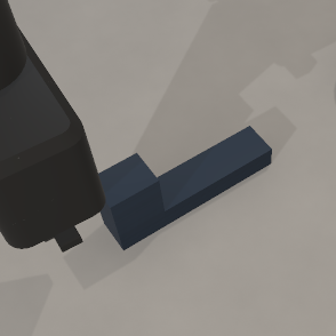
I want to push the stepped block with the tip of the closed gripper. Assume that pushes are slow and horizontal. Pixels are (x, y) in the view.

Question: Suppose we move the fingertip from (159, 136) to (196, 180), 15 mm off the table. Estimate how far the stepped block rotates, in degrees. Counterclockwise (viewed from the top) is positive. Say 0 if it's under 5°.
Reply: -23
